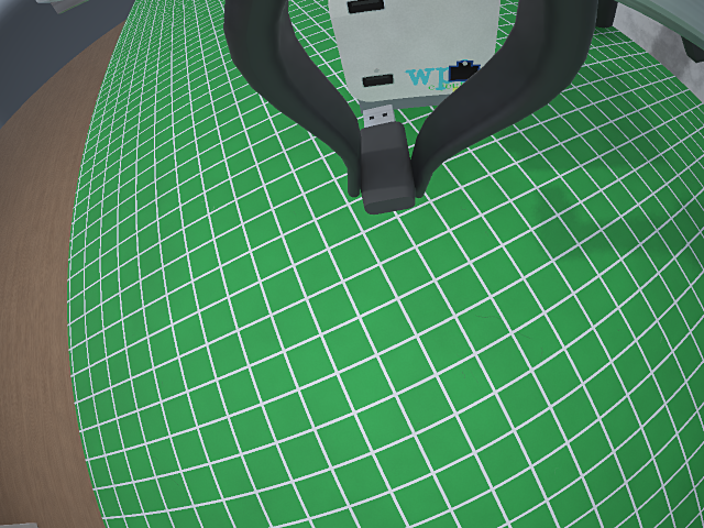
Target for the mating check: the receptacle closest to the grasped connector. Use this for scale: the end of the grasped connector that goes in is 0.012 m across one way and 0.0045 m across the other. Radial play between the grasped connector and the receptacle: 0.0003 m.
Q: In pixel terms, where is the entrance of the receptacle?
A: (377, 80)
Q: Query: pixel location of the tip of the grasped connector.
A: (378, 110)
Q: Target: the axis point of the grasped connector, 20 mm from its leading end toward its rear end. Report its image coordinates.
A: (382, 146)
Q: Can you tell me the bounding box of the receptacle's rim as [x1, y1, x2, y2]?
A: [362, 73, 393, 87]
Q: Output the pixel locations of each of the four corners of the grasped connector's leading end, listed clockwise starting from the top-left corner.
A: (362, 110), (391, 103), (394, 111), (365, 117)
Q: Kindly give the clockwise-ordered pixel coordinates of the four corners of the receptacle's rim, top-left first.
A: (362, 77), (392, 73), (393, 83), (363, 87)
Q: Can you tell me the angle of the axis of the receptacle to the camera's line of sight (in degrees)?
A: 36.0
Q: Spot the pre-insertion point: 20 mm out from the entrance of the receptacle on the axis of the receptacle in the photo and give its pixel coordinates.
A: (382, 110)
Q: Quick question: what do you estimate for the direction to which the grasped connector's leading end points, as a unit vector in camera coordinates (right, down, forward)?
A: [-0.04, -0.92, 0.39]
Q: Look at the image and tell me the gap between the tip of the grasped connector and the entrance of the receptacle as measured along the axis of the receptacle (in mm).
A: 13
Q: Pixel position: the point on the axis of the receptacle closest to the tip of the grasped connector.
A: (380, 98)
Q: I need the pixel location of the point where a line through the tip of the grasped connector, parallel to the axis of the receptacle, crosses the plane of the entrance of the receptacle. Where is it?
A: (375, 92)
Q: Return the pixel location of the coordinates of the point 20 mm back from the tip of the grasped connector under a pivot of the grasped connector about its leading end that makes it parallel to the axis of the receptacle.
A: (383, 145)
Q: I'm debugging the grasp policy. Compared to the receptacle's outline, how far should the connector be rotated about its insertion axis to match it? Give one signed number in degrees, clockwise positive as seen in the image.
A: 7.9°
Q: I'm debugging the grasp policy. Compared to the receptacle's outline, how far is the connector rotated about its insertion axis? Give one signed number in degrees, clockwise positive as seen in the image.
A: -7.9°
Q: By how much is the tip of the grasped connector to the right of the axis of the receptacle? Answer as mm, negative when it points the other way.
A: -2
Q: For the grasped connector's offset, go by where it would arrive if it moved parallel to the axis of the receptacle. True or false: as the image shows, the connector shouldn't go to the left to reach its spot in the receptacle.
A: True
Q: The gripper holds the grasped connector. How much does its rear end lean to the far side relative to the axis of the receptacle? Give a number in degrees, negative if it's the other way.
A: 1.3
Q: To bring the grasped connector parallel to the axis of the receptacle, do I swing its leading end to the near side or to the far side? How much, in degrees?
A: 1.3 degrees to the far side
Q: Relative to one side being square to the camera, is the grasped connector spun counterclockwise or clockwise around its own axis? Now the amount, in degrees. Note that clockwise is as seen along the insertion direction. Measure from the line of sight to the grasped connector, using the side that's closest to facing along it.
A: 8.8 degrees counterclockwise
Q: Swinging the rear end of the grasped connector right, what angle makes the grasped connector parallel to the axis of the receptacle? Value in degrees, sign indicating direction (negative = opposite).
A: 0.5
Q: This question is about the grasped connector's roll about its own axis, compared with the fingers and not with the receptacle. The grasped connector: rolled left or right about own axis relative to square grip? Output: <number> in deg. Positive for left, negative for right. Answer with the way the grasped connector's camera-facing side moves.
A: 17.5
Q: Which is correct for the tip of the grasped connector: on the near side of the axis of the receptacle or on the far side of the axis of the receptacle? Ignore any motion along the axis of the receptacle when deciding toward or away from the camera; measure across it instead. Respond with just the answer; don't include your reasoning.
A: Far side
